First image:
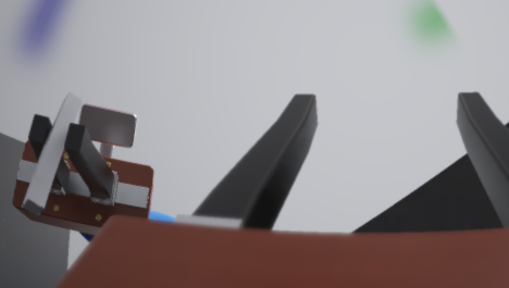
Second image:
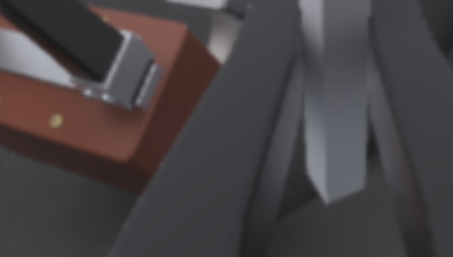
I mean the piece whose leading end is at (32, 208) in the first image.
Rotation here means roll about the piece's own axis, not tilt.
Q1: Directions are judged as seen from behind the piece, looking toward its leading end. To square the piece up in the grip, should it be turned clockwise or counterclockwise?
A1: Clockwise
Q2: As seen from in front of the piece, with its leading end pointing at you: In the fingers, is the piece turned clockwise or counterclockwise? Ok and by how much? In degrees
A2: 26.5° clockwise
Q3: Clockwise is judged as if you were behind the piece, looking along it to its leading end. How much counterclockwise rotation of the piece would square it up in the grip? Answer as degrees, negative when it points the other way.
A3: -26.5
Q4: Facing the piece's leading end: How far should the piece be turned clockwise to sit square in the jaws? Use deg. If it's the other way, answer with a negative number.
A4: -26.5
